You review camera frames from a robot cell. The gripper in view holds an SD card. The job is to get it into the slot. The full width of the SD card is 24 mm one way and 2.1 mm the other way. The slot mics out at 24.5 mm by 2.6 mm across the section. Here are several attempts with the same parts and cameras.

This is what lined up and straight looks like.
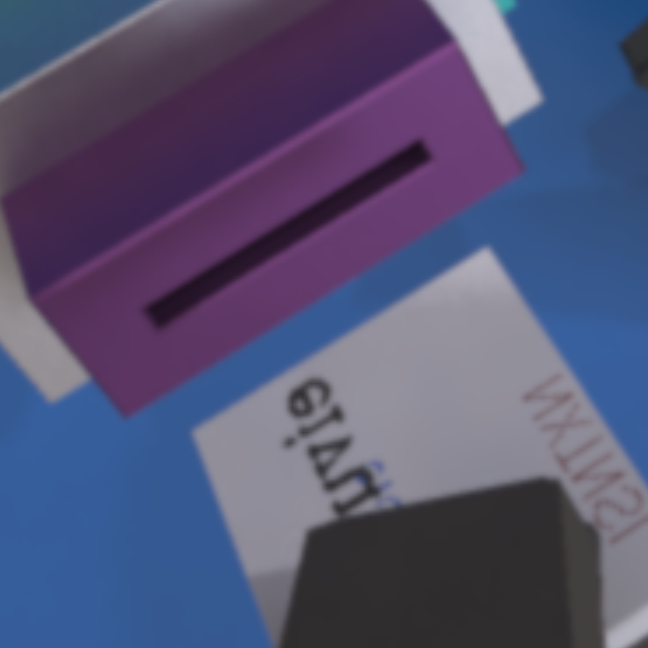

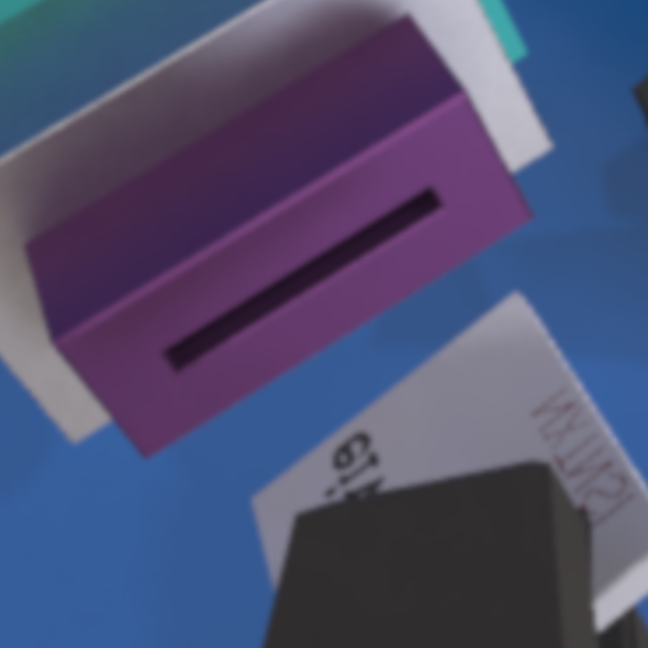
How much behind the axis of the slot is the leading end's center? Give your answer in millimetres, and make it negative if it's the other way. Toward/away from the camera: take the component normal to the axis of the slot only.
+1

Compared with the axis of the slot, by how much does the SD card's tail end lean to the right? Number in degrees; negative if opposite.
-2

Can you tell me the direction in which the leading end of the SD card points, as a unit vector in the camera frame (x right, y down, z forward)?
[-0.26, -0.26, 0.93]

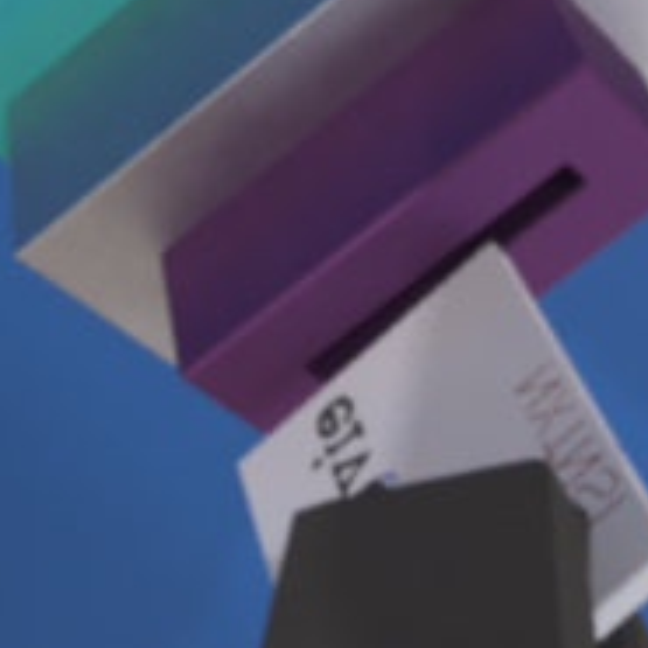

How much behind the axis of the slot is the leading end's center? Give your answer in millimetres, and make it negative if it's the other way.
+4

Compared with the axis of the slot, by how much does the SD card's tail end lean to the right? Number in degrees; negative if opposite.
+5

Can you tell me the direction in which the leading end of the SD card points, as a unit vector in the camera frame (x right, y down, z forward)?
[-0.31, -0.39, 0.87]

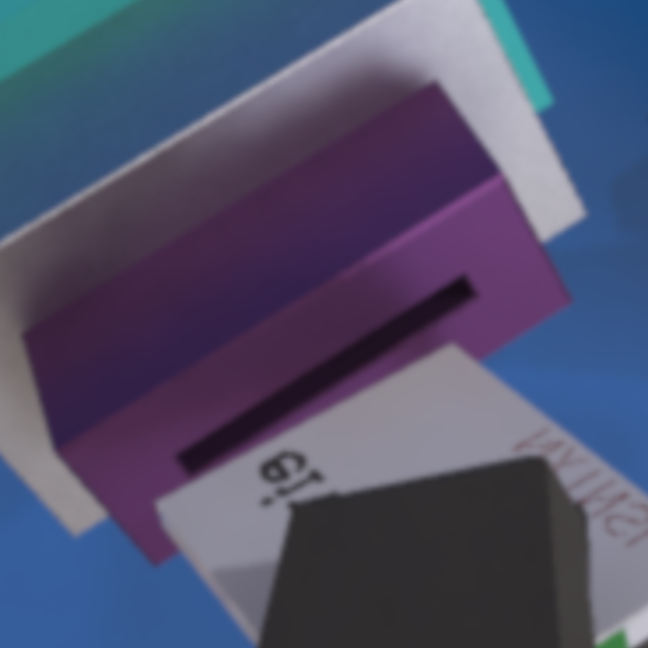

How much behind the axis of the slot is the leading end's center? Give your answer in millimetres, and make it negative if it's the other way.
0

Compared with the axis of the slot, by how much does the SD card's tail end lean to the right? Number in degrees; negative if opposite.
+12

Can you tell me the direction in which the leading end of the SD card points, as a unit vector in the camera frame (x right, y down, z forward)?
[-0.52, -0.22, 0.83]
